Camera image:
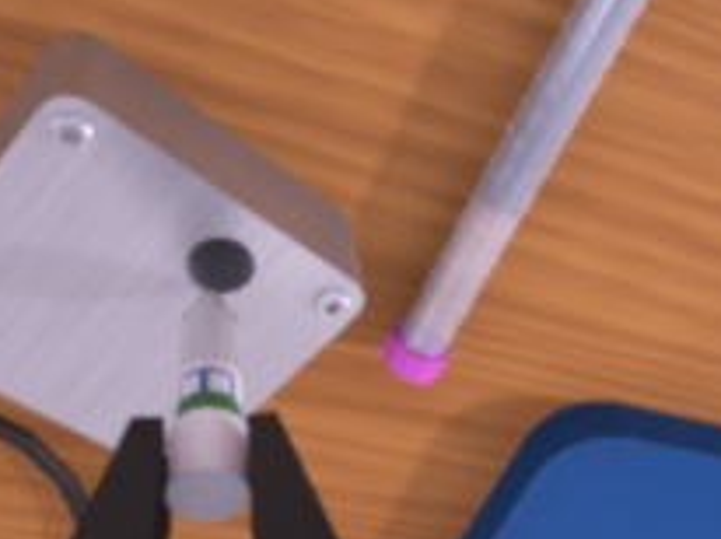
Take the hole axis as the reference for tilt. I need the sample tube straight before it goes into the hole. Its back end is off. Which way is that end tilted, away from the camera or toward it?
Away from the camera.

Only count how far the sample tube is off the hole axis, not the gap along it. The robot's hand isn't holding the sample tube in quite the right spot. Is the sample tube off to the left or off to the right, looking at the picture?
It's off to the left.

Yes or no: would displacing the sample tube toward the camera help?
Yes

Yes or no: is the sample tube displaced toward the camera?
No

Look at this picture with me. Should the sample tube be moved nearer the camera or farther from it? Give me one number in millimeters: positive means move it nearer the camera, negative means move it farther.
+4.9 mm
